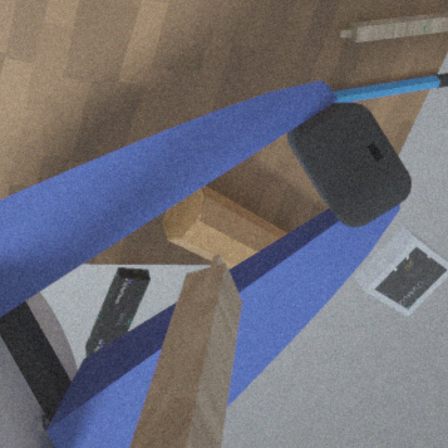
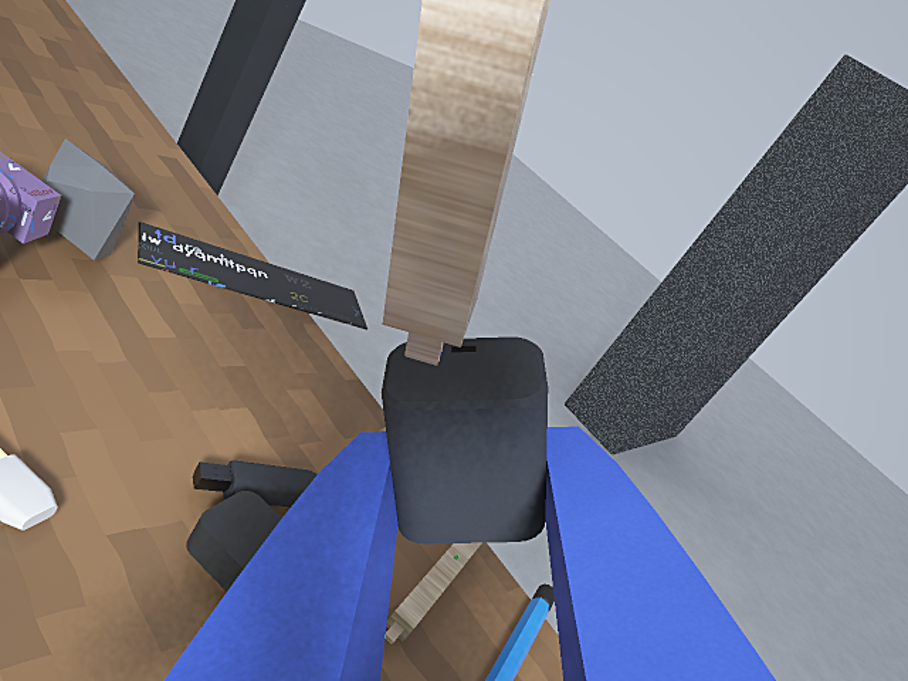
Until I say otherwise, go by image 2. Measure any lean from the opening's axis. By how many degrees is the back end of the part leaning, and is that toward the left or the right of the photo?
11°, toward the right.

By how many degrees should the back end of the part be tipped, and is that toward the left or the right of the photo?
11°, toward the left.

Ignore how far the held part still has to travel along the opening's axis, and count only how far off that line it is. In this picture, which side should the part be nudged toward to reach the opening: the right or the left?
It should be nudged toward the right.

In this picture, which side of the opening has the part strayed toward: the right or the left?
It has strayed toward the left.

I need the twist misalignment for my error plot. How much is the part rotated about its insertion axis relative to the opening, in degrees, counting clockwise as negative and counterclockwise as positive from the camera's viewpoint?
-12°

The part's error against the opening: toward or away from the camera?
Toward

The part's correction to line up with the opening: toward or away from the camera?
Away

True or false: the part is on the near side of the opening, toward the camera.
True

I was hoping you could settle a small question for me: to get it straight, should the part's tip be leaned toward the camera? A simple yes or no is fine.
Yes

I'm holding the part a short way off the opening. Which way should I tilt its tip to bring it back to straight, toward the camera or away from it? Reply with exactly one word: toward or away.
toward

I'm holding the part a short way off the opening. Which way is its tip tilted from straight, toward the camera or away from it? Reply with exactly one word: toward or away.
away
